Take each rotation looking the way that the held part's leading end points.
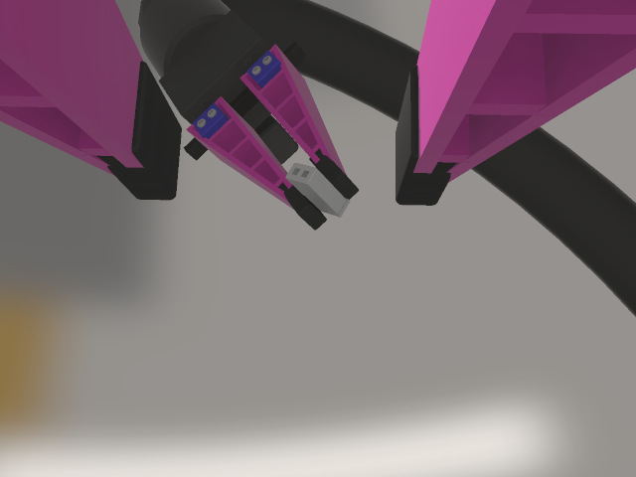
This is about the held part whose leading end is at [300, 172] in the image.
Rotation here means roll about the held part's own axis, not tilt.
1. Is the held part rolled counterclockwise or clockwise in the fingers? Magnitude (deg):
Clockwise, 24 degrees
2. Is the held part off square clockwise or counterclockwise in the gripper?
Clockwise
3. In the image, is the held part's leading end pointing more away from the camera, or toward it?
Toward
